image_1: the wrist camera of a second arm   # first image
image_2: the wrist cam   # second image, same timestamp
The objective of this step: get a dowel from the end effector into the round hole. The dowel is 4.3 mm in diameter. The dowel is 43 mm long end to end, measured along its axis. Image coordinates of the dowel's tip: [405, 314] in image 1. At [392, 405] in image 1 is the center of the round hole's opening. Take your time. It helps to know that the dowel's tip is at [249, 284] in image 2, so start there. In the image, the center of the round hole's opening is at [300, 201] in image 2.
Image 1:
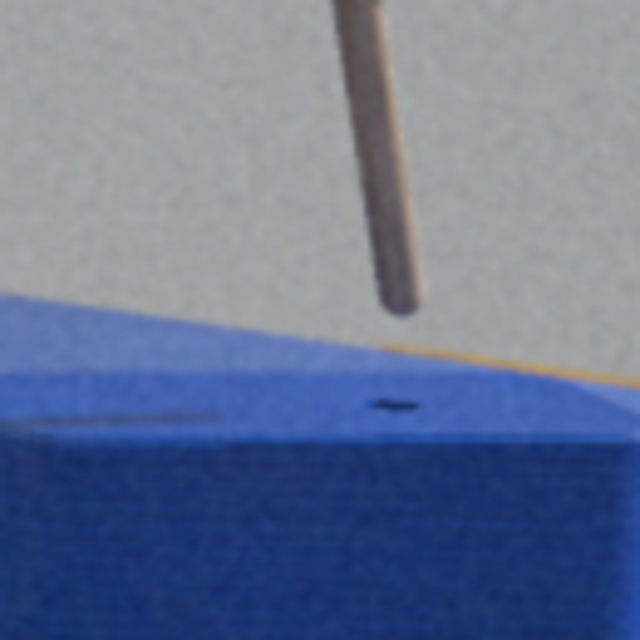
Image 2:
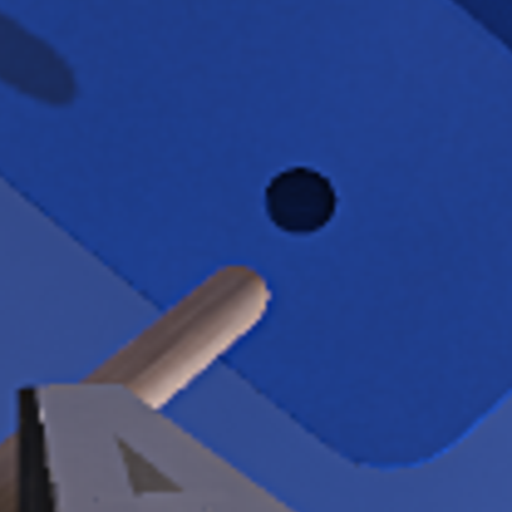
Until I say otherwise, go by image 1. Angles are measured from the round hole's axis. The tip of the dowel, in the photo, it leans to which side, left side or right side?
right
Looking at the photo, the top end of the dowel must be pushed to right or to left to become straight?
right
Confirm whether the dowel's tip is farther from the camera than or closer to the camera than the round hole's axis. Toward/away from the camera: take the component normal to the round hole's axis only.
Closer
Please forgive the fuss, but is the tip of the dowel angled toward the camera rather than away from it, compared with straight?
No
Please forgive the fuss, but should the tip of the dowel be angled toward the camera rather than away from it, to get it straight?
Yes
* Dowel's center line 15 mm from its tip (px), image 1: [381, 162]
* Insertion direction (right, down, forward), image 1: [-0.02, 0.99, 0.16]
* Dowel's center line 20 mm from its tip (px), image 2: [99, 411]
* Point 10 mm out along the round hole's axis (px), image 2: [290, 259]
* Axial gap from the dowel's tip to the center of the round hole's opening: 9 mm
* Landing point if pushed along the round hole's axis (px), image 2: [260, 231]
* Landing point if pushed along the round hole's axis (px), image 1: [399, 412]
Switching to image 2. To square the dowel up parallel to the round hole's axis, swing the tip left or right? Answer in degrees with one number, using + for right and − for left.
-21
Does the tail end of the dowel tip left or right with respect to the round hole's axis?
Left
